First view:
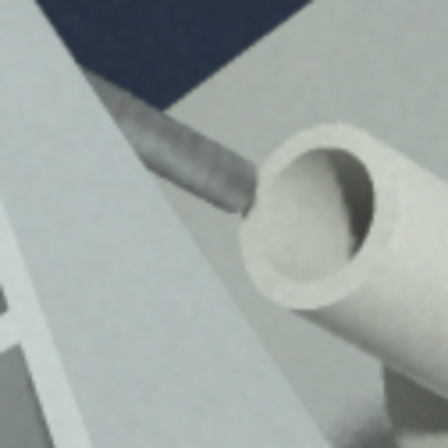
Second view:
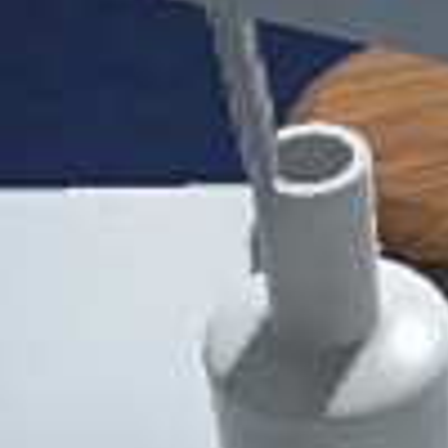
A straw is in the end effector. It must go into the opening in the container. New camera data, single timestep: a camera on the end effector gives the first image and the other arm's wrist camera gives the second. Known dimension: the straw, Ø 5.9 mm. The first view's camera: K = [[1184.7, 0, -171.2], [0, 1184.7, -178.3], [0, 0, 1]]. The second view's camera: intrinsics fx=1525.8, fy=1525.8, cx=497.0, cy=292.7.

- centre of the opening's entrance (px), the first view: [314, 213]
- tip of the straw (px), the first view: [238, 186]
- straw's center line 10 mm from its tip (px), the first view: [160, 144]
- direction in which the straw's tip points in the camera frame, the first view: [0.85, 0.49, 0.19]
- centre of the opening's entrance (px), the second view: [309, 158]
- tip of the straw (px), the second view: [266, 169]
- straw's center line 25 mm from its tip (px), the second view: [233, 30]
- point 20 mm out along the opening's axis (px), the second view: [296, 44]
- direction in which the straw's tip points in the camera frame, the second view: [0.07, 0.71, 0.70]
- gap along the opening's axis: 2.3 mm
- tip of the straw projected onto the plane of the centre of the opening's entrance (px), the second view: [267, 182]
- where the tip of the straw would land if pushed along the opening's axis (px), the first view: [254, 196]
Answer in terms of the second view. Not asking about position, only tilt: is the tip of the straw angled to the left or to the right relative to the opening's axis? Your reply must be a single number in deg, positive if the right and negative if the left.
4
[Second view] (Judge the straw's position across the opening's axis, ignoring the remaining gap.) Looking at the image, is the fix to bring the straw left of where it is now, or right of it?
The fix is to bring it right.
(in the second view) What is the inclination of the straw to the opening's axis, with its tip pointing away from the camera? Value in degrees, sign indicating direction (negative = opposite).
4
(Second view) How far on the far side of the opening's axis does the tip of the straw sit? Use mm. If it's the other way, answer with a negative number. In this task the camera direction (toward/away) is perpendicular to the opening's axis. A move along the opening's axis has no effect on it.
-5.1
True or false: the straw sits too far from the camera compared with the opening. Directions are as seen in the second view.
False
